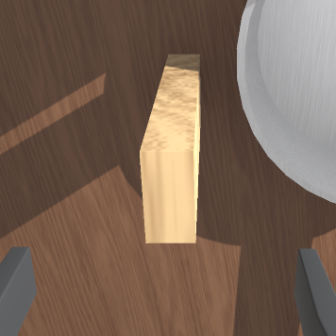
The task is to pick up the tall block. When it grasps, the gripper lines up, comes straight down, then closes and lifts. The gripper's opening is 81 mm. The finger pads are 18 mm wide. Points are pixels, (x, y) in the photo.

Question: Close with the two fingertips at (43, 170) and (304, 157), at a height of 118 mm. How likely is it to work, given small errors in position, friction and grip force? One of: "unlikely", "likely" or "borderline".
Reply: borderline
